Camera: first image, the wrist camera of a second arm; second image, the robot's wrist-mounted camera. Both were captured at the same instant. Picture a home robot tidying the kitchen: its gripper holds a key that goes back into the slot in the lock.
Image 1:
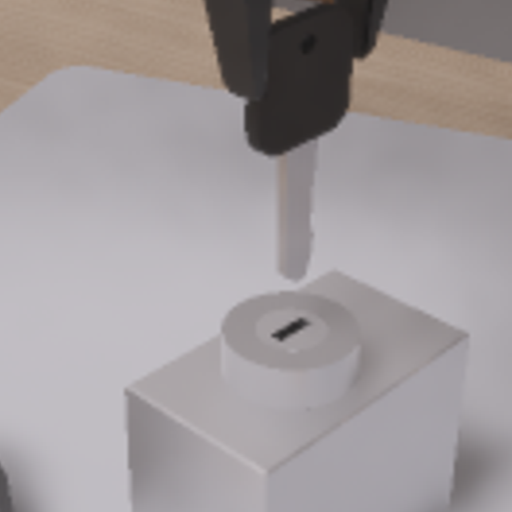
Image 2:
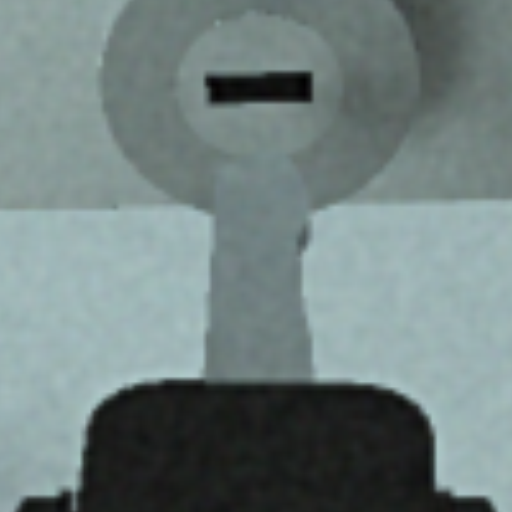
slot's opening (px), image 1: (291, 329)
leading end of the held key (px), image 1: (296, 278)
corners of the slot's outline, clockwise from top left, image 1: (269, 335), (301, 317), (312, 323), (281, 341)
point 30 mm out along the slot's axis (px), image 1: (296, 202)
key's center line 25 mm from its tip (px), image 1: (298, 169)
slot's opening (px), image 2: (259, 87)
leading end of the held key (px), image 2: (270, 163)
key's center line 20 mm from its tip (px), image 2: (264, 306)
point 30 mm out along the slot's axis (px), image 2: (260, 289)
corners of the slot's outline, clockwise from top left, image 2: (205, 73), (313, 71), (313, 102), (206, 104)
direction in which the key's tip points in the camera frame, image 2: [0.03, -0.71, 0.70]
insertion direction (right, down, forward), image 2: [0.00, -0.71, 0.70]
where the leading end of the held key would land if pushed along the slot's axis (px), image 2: (269, 87)
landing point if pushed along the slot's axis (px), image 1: (294, 327)
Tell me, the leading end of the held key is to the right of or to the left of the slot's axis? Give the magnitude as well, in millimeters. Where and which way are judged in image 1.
0.6 mm right
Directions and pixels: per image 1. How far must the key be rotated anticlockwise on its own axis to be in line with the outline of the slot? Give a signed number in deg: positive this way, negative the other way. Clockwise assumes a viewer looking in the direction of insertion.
1.2
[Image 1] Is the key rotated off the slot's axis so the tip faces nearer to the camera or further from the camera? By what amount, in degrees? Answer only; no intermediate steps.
1.2 degrees further
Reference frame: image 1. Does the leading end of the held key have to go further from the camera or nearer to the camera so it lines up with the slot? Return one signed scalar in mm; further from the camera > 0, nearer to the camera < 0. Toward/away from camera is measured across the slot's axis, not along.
-0.7
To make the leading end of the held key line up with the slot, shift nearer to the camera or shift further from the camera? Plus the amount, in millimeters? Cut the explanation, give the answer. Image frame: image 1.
0.7 mm nearer
